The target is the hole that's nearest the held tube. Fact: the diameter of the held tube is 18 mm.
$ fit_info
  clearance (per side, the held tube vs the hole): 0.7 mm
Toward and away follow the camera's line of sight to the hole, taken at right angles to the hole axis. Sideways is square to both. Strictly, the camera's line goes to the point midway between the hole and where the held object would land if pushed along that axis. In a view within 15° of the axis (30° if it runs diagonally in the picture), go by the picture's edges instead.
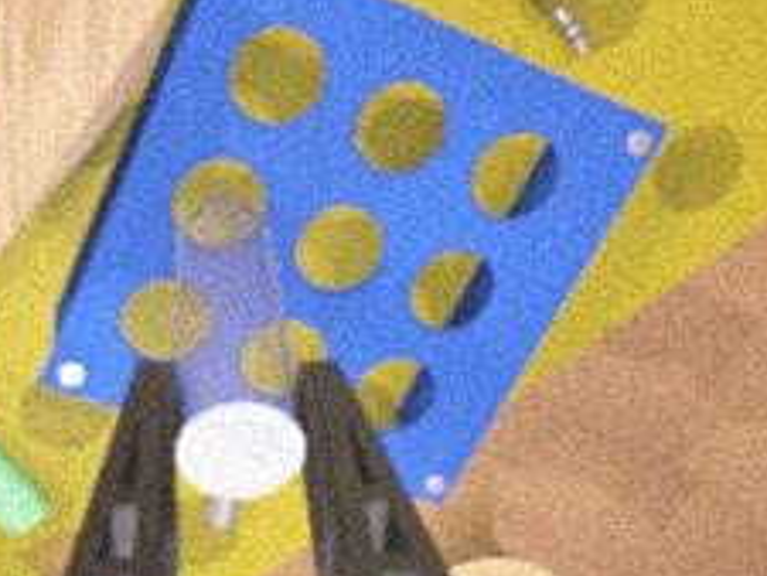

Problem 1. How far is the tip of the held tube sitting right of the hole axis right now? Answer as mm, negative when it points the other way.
0.4
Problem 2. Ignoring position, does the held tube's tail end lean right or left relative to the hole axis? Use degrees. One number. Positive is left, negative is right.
8
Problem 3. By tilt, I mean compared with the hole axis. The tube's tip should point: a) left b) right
a
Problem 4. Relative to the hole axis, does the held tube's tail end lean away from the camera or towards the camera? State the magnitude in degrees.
7° away
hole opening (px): [220, 205]
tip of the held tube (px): [221, 201]
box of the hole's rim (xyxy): [173, 159, 267, 249]
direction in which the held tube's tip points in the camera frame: [-0.04, -0.55, 0.83]
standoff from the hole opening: 0.6 mm
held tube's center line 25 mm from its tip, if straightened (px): [240, 248]
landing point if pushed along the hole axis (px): [220, 200]
